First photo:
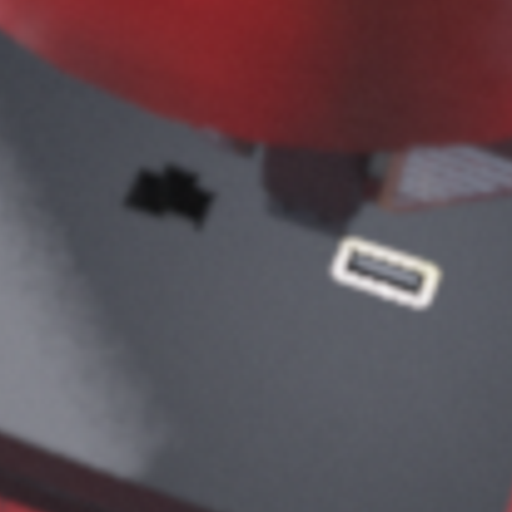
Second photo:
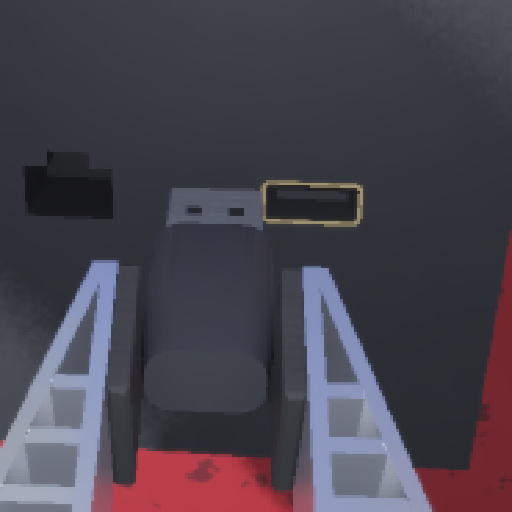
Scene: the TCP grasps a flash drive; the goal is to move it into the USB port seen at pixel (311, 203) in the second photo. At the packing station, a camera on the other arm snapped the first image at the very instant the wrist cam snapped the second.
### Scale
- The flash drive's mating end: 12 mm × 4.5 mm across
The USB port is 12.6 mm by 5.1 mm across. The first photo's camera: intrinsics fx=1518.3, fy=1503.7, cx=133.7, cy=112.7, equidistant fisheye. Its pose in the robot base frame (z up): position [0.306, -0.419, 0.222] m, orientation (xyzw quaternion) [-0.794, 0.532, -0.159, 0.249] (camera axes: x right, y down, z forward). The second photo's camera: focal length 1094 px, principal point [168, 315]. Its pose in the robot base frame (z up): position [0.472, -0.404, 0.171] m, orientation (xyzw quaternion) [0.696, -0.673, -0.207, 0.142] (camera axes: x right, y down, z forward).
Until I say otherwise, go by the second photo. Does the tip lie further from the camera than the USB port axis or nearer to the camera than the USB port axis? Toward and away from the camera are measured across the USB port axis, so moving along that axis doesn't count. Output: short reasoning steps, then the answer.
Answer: The second photo: tip at [216, 202], USB port at [311, 203]
The first photo: tip at [310, 215], USB port at [385, 272]
Let g be the gap along the axis, d the offset away from the second photo's camera, and s the offset to the right in the second photo
s ≈ -12.7 mm
In the second photo it looks -0.8 mm out along the axis: 0.39 g + 0.92 d + 0.1 s = -0.8
In the first photo it looks 5.2 mm out along the axis: 0.49 g - 0.87 d - 0.06 s = 5.2
Solving: g = 5.7 mm, d = -1.9 mm
=> nearer
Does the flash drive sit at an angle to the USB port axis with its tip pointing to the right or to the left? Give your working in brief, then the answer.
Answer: Tip at [216, 202]
30 mm back along its center line: [207, 345]
If it were straight, that would be at [200, 310]
The difference has a component of 8.0 px to the right
At about 9.16 px/mm, that's 8.0 / 9.16 = 0.9 mm
Its back end leans asin(0.9 / 30) = 2° that way, so its tip points to the left
=> left
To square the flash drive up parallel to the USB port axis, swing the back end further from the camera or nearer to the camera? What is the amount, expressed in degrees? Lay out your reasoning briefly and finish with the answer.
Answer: If it were straight, the flash drive would be seen about 23° from end-on
It's seen about 32° from end-on
Its back end leans 32 - 23 = 9° further from the camera, so its tip points nearer to the camera
=> nearer, 9 degrees
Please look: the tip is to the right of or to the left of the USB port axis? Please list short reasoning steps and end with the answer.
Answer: Tip at [216, 202], USB port at [311, 203]
Gap along the axis ≈ 5.7 mm
Pushed straight in, it lands at [218, 186]
Its miss has a component of 93.4 px to the left
Scale that way ≈ 7.36 px/mm
Offset = 93.4 / 7.36 = 12.7 mm
=> left
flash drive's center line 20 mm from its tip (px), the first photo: [319, 158]
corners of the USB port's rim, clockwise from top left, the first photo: [350, 244], [431, 272], [421, 301], [338, 273]
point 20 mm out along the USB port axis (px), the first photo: [404, 201]
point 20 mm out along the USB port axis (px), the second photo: [314, 267]
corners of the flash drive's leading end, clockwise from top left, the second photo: [170, 186], [262, 189], [261, 218], [170, 215]
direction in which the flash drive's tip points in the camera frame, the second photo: [0.07, -0.61, 0.79]
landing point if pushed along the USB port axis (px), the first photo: [306, 234]
